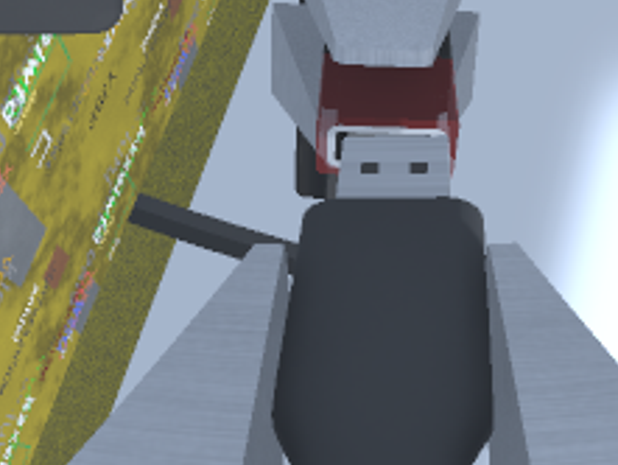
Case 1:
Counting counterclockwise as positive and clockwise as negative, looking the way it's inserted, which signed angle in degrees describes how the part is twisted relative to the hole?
7°
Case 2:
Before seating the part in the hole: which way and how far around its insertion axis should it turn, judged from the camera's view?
clockwise 7°
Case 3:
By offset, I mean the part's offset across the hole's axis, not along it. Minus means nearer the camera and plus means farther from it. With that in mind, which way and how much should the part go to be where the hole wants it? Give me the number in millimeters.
+4.1 mm
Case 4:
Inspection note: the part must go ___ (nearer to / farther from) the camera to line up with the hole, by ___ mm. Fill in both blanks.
Farther from, 4.1 mm
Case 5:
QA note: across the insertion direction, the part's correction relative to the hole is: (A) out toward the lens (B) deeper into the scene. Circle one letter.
B
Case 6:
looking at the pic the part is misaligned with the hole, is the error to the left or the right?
to the right
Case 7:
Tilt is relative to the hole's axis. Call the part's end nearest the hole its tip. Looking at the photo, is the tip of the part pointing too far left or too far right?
It's pointing too far right.
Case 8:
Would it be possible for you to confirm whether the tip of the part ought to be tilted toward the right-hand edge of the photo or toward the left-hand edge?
It ought to be tilted toward the left-hand edge.
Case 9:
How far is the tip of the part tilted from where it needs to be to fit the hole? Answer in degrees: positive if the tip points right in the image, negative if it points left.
+3°
